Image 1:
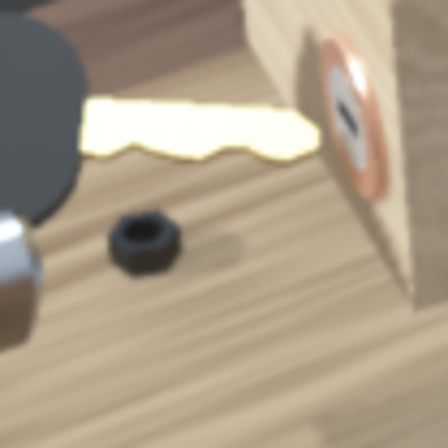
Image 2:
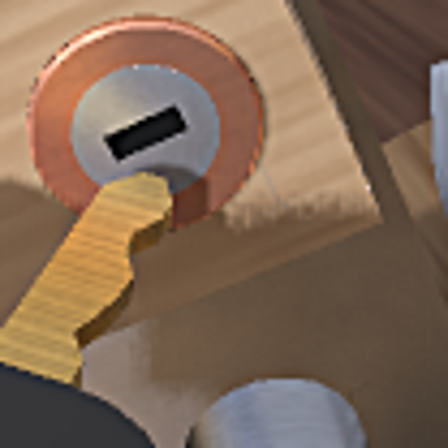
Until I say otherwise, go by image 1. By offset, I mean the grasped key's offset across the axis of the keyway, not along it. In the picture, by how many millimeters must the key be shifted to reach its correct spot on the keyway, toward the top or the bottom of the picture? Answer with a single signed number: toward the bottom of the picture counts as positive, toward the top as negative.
-2 mm
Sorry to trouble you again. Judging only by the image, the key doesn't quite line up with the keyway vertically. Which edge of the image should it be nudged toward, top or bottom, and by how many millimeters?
Top, 2 mm
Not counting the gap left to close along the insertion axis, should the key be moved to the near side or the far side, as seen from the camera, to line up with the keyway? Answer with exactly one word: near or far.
near
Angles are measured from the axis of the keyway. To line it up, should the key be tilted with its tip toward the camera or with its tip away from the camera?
Tilt it 14° with its tip away from the camera.
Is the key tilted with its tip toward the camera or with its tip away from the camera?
It's tilted 14° with its tip toward the camera.
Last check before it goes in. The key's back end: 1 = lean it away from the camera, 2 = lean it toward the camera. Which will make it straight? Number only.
2
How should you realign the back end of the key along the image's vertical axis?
Tilt it down
